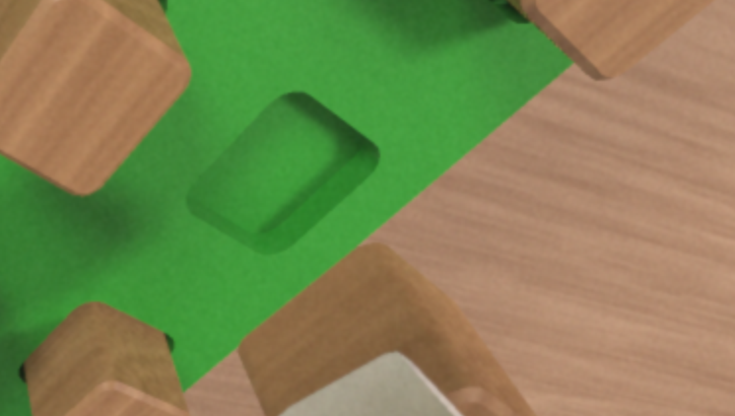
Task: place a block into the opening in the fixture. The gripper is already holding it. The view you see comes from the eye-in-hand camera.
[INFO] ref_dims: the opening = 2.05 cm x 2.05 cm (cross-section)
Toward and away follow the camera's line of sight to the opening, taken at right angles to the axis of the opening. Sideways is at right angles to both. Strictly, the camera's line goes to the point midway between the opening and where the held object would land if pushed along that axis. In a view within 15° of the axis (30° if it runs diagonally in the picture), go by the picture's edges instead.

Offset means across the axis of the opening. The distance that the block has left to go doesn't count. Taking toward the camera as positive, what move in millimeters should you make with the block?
-4.7 mm
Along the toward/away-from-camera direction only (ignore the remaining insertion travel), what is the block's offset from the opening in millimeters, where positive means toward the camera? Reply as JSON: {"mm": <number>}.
{"mm": 4.7}
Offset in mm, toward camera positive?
4.7 mm
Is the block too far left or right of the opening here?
left
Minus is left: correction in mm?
1.4 mm
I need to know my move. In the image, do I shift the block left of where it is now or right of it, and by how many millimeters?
Right of it, 1.4 mm
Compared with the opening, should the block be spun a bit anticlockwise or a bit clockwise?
anticlockwise
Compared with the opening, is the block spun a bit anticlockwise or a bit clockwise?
clockwise
